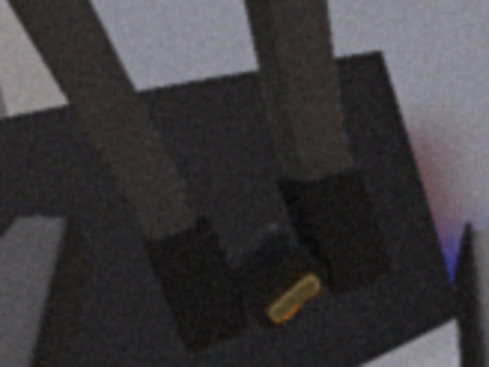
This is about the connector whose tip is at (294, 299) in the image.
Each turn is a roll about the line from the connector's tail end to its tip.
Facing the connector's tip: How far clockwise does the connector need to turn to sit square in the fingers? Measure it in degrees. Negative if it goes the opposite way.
21
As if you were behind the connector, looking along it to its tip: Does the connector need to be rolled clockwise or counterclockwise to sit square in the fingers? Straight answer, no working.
counterclockwise
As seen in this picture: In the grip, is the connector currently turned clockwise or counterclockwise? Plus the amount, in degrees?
21° counterclockwise
